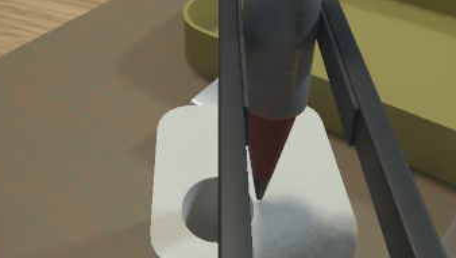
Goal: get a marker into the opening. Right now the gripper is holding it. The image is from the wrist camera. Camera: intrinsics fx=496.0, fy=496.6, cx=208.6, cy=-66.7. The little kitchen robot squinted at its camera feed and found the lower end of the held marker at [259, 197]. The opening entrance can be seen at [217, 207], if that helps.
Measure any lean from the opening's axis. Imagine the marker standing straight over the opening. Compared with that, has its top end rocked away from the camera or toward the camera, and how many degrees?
Away from the camera, 6 degrees.
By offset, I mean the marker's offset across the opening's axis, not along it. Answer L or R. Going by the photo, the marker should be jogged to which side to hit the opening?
L
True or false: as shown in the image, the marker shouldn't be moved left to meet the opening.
False
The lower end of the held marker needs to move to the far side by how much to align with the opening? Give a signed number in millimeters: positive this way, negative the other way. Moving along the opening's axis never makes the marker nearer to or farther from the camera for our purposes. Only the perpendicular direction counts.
-2.6
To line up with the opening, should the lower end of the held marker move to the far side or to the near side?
Near side
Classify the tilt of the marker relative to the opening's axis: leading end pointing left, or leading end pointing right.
Left
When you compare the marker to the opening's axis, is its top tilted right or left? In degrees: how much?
Right, 4 degrees
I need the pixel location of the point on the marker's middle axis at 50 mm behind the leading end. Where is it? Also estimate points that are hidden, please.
[277, 38]
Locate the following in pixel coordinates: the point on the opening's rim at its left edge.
[181, 205]
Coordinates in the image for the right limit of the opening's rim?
[253, 209]
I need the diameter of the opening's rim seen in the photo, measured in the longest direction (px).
72 px
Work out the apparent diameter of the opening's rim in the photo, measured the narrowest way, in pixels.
65 px
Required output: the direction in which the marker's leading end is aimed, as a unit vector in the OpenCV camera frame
[-0.06, 0.95, 0.30]
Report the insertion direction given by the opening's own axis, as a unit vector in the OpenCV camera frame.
[0.01, 0.92, 0.40]
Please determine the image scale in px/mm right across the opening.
3.6
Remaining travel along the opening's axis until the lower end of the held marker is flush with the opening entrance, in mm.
1.6 mm
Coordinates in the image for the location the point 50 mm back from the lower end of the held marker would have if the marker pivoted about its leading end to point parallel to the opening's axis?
[264, 50]
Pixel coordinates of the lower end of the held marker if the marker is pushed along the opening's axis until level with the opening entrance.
[259, 201]
